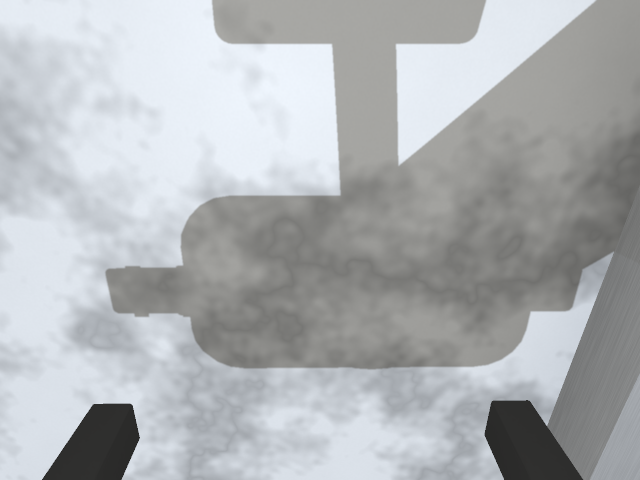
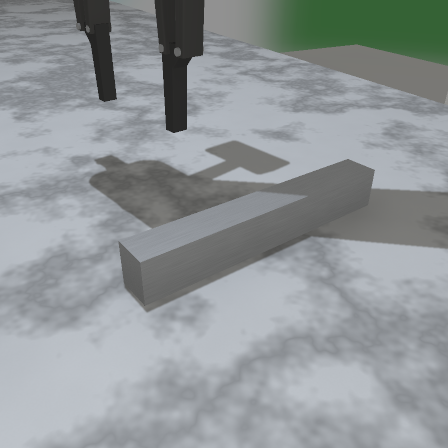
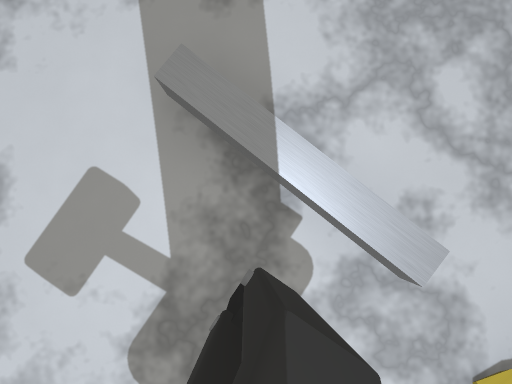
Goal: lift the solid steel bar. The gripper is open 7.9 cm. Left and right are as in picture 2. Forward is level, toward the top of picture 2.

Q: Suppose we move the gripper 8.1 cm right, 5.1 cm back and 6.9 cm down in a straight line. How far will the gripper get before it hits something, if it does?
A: About 6.6 cm
